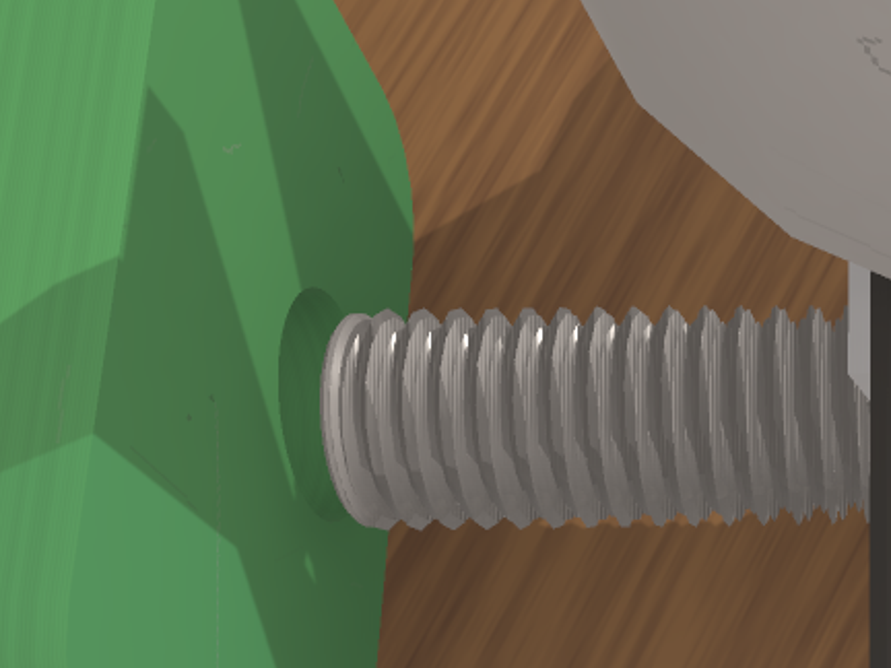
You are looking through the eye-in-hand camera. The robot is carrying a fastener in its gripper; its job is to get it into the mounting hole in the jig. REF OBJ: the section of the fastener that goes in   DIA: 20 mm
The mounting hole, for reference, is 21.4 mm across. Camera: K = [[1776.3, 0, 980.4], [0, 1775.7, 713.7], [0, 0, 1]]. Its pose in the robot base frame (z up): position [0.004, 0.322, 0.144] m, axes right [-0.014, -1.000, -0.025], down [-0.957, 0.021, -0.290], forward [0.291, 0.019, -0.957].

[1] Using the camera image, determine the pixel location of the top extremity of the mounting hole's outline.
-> (315, 287)
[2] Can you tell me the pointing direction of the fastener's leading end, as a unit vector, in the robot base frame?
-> [0.01, 1.00, 0.00]
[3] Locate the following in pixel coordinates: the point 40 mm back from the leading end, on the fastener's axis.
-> (796, 415)
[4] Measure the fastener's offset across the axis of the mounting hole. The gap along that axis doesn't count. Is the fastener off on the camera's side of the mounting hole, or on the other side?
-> the camera's side
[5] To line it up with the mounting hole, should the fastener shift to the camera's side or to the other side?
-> the other side
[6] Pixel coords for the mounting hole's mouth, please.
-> (325, 406)
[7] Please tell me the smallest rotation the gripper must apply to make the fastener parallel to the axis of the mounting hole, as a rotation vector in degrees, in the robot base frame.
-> [0, 0, 1]
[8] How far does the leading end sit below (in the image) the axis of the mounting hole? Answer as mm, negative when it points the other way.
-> +1.4
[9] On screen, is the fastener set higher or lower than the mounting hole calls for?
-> lower
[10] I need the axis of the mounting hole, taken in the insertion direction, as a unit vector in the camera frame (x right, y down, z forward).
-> [-1.00, 0.02, 0.02]
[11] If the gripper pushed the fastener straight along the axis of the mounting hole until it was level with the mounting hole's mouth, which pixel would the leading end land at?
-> (317, 422)
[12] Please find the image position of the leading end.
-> (358, 421)
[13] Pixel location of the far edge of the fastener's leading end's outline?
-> (392, 420)
